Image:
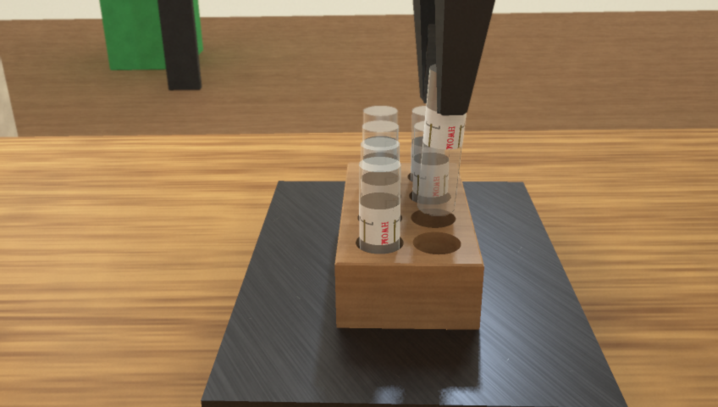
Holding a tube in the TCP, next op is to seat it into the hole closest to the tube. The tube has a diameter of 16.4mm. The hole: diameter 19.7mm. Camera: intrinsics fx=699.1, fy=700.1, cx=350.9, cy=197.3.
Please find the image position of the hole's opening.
(433, 217)

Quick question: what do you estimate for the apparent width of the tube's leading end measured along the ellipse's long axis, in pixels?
34 px

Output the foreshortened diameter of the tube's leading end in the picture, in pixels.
15 px

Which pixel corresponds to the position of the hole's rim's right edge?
(455, 218)

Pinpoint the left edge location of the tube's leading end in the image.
(418, 206)

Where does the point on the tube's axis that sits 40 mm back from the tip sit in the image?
(444, 122)

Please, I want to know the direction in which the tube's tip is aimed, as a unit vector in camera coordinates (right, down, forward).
[-0.04, 0.89, 0.45]

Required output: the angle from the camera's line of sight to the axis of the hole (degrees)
64.2°

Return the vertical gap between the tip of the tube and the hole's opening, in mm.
4.5 mm

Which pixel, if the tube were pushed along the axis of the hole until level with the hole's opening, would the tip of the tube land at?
(435, 217)

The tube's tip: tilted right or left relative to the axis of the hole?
left

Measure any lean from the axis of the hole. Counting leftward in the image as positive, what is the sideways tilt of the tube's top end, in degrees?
-3.3°

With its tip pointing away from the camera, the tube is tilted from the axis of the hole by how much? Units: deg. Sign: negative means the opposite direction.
+2.3
